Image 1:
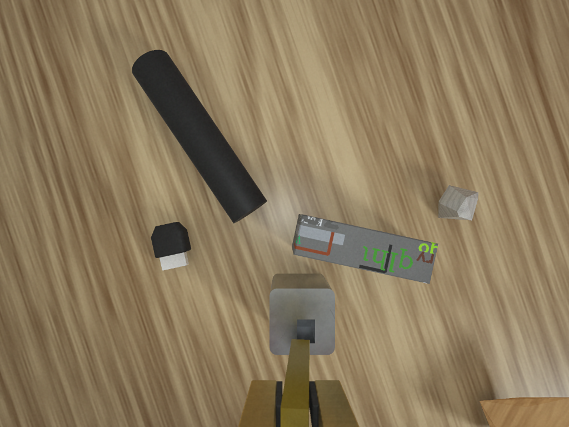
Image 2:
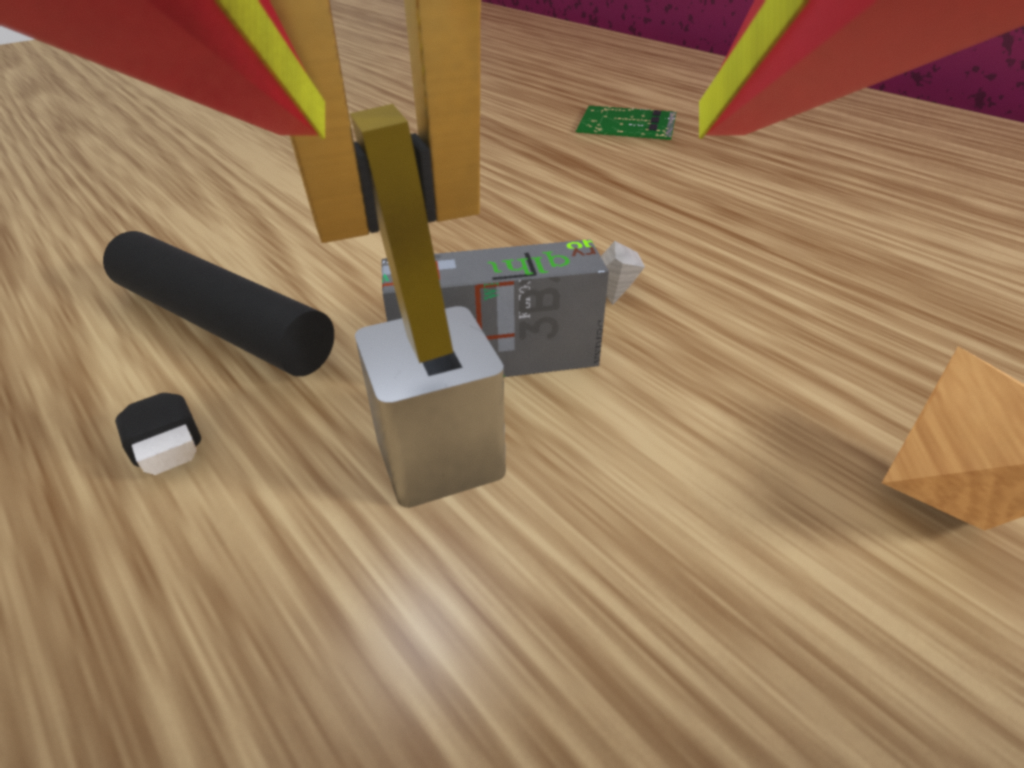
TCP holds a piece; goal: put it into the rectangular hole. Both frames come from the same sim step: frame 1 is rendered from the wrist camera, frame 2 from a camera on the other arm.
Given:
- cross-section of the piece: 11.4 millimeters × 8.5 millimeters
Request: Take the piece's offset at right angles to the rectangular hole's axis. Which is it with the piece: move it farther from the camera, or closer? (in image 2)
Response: Move it farther from the camera, 7 mm.

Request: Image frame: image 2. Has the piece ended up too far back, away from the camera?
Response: No

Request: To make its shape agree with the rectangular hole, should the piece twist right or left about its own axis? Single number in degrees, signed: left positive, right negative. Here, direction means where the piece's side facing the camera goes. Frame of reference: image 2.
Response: 0

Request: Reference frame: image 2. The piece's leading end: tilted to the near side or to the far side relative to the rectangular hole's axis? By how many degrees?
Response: 1 degree to the far side

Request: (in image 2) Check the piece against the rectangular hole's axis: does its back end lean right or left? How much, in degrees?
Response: 5 degrees left

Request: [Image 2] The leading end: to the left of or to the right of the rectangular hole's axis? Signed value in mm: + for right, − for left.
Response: -2

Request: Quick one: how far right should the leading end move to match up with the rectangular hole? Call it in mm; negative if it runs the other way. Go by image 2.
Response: 2

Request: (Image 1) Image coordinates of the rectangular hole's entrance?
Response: [306, 331]

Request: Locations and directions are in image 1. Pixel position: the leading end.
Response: [300, 351]

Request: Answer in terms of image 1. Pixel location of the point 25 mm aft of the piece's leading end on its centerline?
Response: [298, 378]

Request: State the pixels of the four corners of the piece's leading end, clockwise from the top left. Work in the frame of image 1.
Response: [291, 339], [309, 339], [309, 364], [291, 363]

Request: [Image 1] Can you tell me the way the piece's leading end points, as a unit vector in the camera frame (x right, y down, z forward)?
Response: [0.08, 0.01, 1.00]

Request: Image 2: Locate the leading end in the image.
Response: [429, 344]

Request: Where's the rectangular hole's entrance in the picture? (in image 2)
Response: [438, 358]

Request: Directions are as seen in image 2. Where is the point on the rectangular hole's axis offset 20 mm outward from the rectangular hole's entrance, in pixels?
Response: [431, 293]

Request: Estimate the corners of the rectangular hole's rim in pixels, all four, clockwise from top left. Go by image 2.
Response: [415, 349], [448, 341], [462, 367], [428, 376]

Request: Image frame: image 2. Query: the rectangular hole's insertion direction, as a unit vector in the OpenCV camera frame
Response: [0.01, 0.76, 0.65]

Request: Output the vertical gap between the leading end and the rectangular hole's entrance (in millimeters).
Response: 10

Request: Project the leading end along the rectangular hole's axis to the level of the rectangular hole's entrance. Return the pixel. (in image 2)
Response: [433, 375]

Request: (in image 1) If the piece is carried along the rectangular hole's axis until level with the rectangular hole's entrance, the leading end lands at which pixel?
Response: [299, 343]
